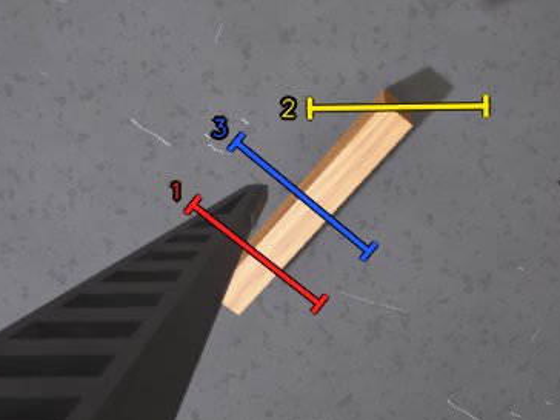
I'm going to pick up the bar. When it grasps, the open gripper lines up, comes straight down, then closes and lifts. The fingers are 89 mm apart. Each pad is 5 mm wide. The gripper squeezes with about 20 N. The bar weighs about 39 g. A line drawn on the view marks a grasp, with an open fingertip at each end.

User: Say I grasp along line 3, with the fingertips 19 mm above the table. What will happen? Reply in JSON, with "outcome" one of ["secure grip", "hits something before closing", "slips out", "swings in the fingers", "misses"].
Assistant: {"outcome": "secure grip"}
